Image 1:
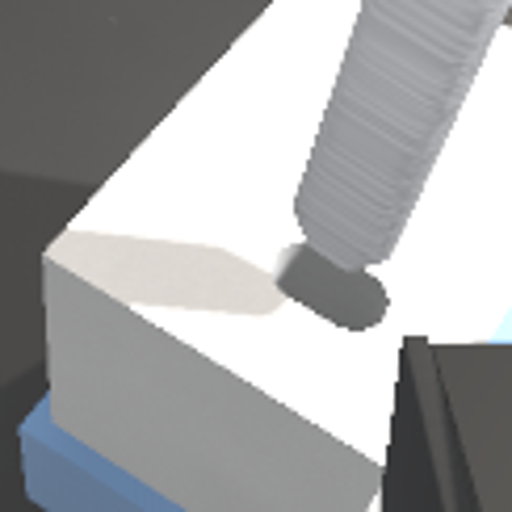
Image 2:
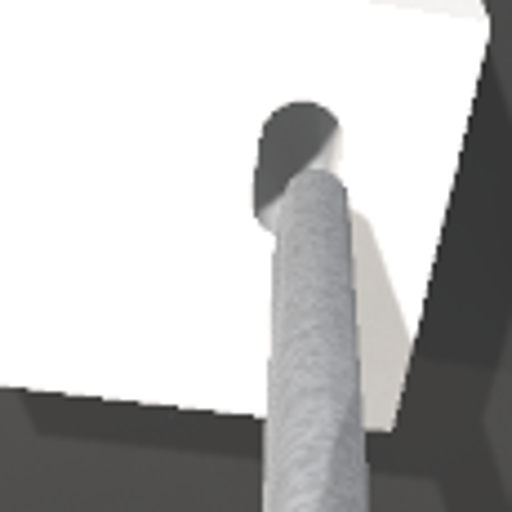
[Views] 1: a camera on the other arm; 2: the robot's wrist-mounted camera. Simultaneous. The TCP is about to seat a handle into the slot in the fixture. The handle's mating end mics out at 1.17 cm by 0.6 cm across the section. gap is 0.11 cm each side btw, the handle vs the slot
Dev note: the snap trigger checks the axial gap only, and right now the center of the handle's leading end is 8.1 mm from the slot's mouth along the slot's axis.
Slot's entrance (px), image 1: [330, 285]
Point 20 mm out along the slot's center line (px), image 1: [363, 176]
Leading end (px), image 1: [334, 247]
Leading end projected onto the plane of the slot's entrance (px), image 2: [305, 178]
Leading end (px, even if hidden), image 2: [309, 214]
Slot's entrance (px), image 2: [297, 172]
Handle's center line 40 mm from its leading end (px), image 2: [312, 424]
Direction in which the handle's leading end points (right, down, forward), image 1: [-0.12, 0.46, 0.88]
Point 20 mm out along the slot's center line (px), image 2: [307, 267]
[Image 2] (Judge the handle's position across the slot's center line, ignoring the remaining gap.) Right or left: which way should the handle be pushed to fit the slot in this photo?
It should be pushed to the left.
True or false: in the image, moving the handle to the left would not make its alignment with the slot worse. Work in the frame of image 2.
True
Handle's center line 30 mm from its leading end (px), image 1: [414, 51]
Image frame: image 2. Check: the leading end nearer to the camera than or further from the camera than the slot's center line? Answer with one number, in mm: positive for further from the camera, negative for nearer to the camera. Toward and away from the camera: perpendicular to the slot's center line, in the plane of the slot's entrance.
+0.7
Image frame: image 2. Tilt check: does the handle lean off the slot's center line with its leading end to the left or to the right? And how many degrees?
Right, 2°
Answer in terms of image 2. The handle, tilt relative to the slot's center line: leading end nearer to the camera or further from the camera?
Further
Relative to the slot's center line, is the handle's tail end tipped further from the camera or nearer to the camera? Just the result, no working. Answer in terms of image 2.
Nearer
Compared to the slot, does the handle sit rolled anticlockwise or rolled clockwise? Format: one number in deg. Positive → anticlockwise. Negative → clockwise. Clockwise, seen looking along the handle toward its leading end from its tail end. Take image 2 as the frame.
-2
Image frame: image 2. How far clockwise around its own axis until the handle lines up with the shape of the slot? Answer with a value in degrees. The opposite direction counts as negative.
-2
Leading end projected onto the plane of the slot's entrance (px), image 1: [322, 288]
